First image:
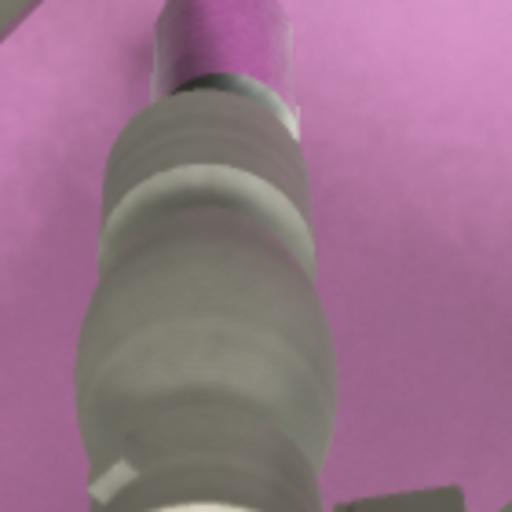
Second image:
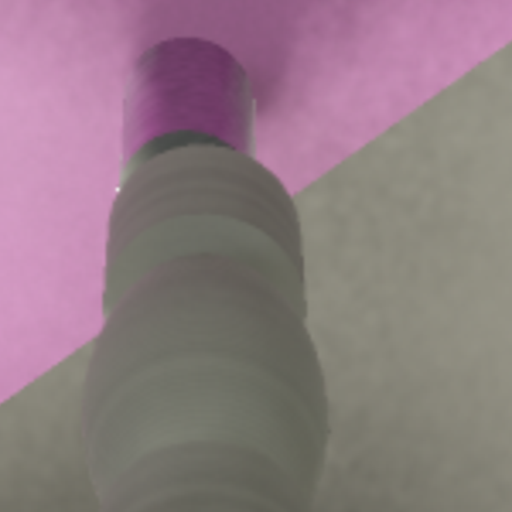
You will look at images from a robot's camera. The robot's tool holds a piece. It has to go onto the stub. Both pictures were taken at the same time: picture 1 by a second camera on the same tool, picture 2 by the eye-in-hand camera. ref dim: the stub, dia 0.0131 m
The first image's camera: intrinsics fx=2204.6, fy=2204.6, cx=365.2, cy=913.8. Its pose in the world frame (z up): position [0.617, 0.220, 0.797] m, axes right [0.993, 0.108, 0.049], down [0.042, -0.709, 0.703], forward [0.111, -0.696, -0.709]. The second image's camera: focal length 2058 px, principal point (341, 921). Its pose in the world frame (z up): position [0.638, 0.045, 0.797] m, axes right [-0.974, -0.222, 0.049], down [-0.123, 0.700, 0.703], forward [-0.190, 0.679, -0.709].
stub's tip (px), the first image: (224, 145)
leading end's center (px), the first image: (207, 188)
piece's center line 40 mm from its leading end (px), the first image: (206, 447)
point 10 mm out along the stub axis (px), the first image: (225, 199)
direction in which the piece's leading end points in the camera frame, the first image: [-0.05, -0.70, 0.71]
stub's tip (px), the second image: (188, 198)
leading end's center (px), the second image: (204, 237)
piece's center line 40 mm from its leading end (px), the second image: (205, 478)
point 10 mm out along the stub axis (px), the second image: (187, 248)
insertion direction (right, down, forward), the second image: [-0.05, -0.70, 0.71]
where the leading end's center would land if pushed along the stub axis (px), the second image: (204, 198)
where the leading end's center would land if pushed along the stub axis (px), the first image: (207, 147)

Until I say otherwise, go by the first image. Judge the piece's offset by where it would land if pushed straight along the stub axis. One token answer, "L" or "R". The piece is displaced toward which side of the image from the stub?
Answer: L

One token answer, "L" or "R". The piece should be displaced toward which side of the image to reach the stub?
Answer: R

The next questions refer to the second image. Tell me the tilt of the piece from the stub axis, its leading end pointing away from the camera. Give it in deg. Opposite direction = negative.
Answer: 0

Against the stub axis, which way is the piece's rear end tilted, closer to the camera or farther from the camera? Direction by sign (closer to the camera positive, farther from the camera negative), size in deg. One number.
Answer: 0
